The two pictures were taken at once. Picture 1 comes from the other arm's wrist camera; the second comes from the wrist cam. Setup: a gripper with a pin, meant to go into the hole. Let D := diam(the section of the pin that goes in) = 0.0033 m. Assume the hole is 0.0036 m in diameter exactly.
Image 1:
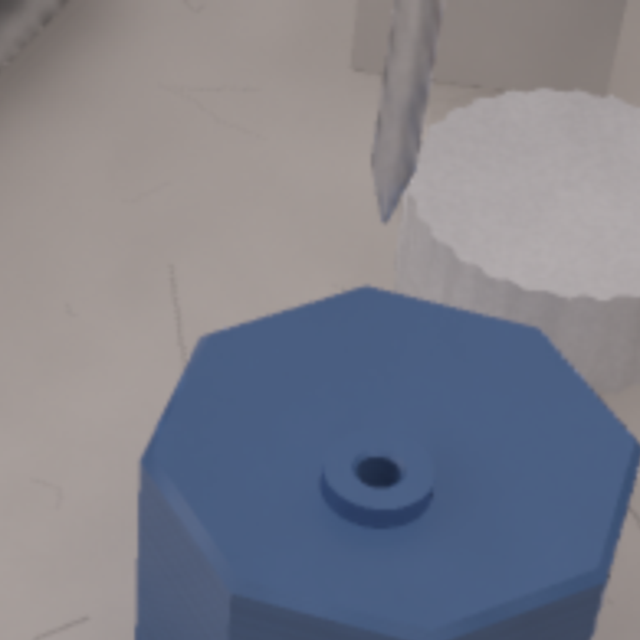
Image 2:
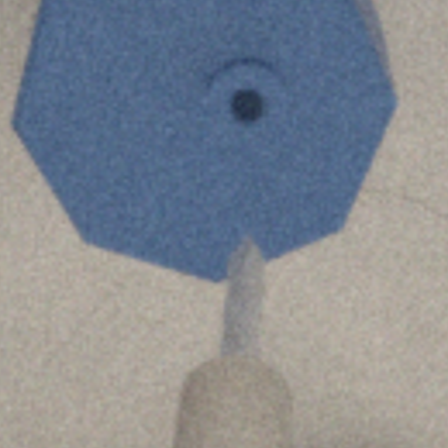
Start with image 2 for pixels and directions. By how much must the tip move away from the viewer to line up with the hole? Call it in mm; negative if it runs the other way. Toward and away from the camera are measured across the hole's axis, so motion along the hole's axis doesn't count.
-3

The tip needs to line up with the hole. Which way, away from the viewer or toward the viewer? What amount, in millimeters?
3 mm toward
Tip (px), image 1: (384,221)
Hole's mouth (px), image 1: (379,468)
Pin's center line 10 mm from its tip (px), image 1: (403,102)
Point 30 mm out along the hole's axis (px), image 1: (423,158)
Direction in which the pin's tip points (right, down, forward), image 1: [-0.09, 0.62, 0.78]
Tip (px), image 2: (248,236)
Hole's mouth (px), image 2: (247,107)
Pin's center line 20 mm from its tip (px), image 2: (239,356)
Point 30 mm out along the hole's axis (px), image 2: (246,249)
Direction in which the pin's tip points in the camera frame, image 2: [0.04, -0.65, 0.76]
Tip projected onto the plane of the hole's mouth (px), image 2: (248,130)
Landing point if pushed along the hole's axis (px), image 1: (354,453)
